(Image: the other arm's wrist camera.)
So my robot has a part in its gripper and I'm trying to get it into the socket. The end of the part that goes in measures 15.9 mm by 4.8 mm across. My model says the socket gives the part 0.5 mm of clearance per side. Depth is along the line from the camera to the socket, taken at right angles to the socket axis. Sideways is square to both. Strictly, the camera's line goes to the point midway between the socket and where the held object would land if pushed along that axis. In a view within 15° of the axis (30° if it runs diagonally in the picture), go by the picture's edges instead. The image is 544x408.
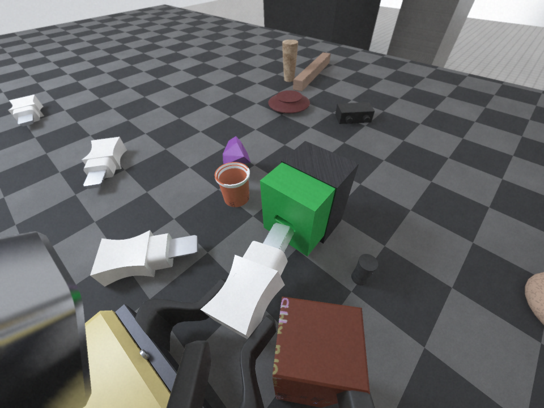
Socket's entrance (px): (284,222)
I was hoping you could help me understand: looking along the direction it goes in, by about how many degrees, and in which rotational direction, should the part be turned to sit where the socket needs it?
12° clockwise
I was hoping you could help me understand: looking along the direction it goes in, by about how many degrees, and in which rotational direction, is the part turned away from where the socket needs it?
12° counterclockwise
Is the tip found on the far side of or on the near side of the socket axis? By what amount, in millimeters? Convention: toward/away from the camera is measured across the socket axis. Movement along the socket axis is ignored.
Near side, 1.9 mm
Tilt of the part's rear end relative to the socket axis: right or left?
Right
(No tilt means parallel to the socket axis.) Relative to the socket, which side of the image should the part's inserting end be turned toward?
Right
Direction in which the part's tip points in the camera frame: [0.45, -0.72, 0.53]
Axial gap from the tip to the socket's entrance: 3.5 mm
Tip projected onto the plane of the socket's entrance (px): (286,223)
